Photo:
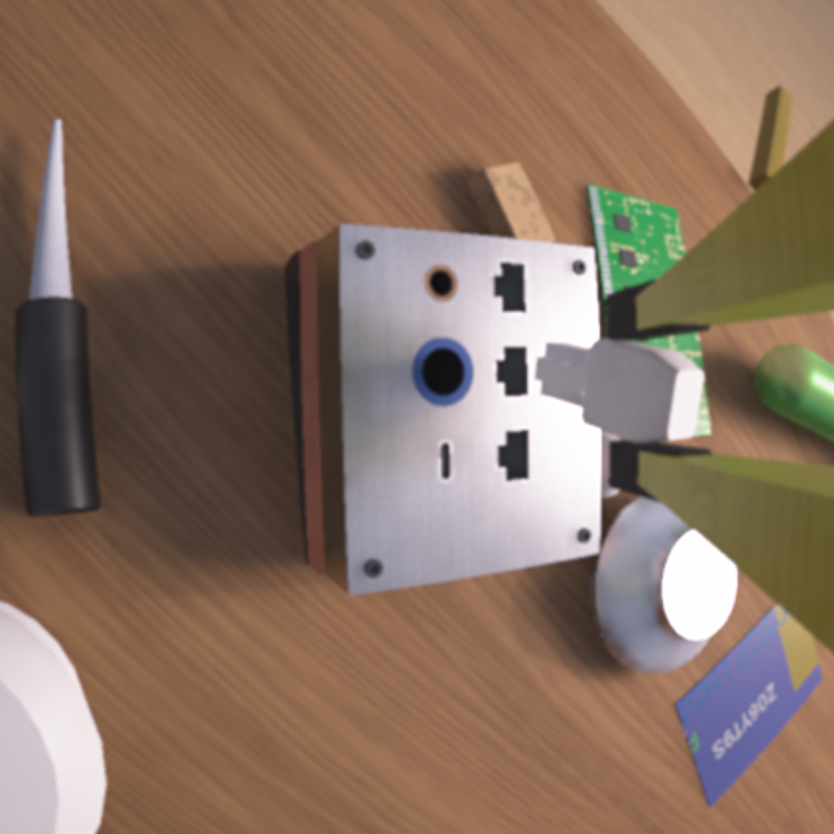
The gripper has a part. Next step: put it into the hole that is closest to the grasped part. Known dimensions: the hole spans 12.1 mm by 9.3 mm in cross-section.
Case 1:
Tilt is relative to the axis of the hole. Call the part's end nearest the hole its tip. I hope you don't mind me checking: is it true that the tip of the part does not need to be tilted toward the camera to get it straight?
Yes

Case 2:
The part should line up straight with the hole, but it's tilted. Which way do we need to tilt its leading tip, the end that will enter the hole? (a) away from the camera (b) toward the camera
a

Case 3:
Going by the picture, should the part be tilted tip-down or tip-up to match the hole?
tip-down

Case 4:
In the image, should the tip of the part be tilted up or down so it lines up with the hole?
down

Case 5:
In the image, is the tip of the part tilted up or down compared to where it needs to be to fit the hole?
up
